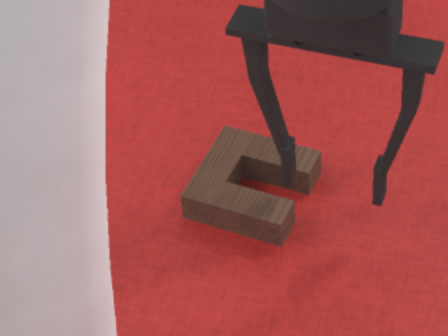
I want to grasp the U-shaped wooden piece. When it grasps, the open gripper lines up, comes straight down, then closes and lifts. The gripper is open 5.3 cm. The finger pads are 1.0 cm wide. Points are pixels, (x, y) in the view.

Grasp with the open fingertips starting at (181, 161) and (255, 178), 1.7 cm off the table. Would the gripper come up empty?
No
